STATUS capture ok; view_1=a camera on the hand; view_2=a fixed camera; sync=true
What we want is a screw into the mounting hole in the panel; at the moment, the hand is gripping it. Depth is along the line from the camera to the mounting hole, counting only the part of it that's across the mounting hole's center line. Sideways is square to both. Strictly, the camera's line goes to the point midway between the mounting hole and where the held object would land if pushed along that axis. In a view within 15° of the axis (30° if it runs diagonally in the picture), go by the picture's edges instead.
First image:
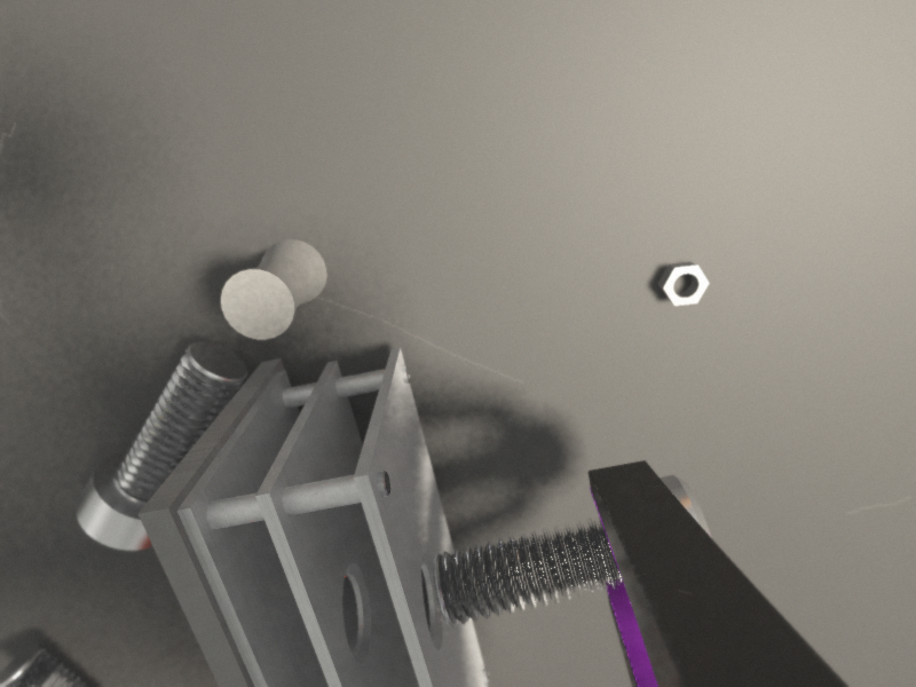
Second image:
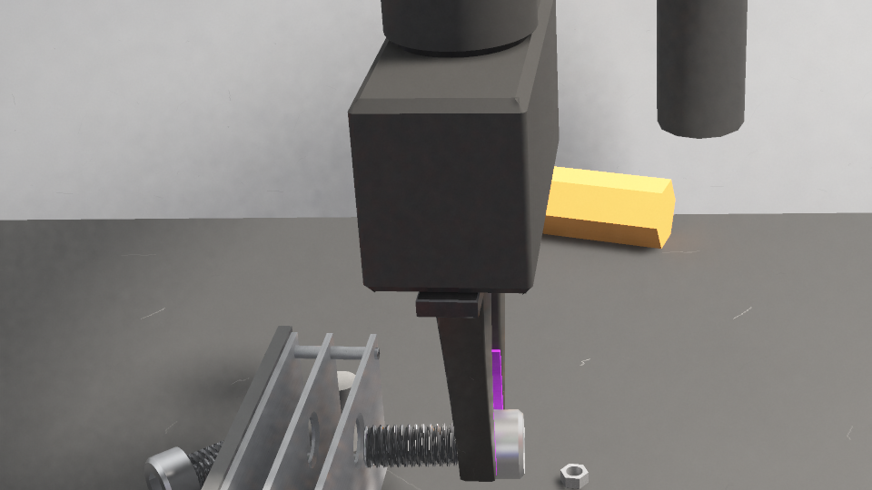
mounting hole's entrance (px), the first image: [432, 598]
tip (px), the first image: [442, 589]
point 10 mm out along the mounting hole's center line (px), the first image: [477, 591]
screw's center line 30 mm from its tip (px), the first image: [574, 559]
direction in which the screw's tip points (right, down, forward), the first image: [-0.96, 0.26, 0.10]
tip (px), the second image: [365, 446]
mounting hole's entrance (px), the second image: [359, 441]
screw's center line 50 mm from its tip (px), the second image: [504, 444]
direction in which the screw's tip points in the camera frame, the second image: [-1.00, 0.03, 0.09]
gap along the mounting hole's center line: 2.2 mm
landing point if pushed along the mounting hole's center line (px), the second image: [359, 446]
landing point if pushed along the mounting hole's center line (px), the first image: [432, 591]

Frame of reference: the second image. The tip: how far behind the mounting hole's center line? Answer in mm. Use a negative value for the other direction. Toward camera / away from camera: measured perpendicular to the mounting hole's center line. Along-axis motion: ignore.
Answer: 1.2

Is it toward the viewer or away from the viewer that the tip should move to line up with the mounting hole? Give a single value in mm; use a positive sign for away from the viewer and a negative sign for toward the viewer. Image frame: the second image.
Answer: -1.2

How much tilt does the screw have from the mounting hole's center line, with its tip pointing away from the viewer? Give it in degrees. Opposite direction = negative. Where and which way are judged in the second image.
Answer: -3

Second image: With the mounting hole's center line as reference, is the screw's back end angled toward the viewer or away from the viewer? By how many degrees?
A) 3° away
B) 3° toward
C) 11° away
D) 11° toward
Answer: A

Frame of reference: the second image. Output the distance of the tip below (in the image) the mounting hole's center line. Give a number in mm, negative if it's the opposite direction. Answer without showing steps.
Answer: 1.7

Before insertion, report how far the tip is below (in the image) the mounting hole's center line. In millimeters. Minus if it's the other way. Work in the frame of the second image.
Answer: 1.7

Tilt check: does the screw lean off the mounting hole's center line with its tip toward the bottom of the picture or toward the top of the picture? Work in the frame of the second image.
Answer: down

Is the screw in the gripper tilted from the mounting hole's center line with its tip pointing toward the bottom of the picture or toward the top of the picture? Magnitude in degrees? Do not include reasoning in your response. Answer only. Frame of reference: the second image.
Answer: down, 3°
